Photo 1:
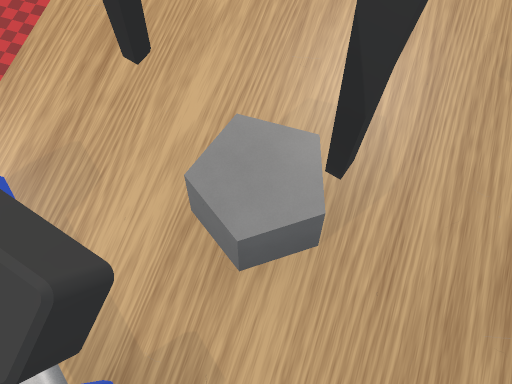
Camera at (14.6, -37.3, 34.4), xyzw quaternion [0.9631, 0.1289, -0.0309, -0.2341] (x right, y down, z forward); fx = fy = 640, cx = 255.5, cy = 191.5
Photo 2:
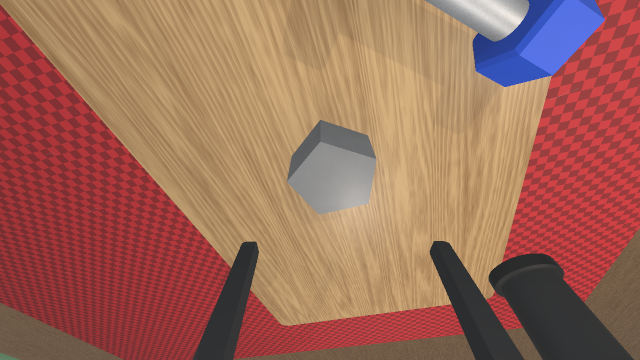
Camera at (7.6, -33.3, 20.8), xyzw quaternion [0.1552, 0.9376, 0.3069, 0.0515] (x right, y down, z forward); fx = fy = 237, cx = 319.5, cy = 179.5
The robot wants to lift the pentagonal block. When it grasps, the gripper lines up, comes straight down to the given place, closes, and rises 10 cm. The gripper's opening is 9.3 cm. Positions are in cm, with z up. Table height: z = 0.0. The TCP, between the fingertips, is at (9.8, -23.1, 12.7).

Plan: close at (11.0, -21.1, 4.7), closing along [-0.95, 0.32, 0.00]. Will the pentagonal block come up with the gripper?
No.
